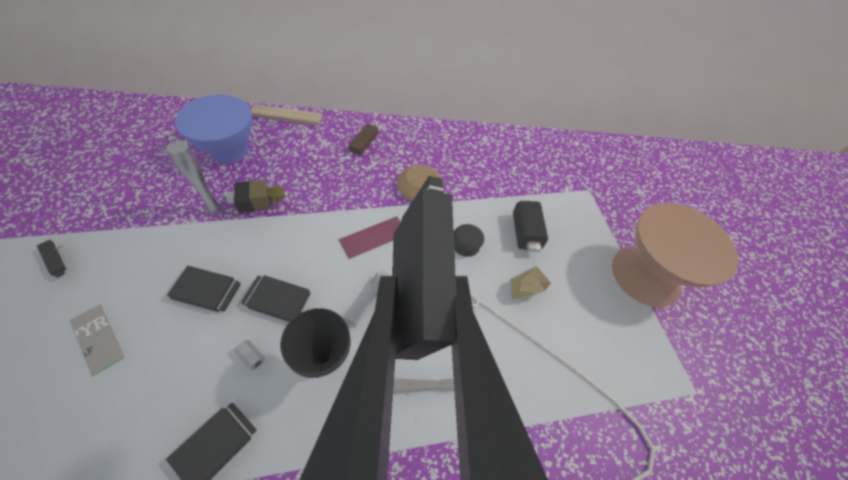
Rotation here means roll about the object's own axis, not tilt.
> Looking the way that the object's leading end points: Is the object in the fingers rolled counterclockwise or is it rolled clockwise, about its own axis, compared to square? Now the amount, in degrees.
clockwise, 20 degrees

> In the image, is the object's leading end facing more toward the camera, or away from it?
away

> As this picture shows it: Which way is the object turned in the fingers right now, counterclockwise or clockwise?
clockwise
